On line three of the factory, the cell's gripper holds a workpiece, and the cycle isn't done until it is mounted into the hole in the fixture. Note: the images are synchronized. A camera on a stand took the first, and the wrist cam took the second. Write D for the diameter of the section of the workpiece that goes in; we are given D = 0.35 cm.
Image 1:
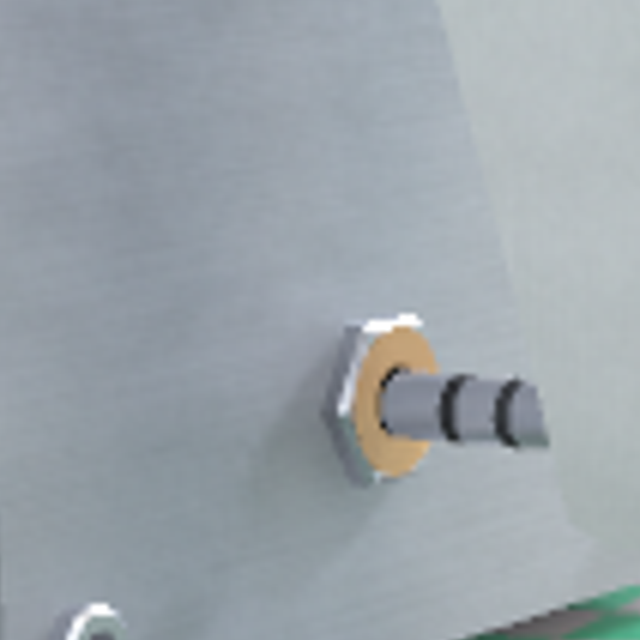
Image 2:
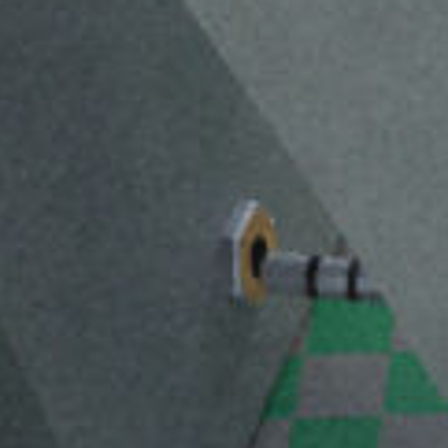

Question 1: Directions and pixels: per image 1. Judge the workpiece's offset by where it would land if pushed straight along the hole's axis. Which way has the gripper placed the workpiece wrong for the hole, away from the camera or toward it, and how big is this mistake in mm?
Toward the camera, 1.9 mm.
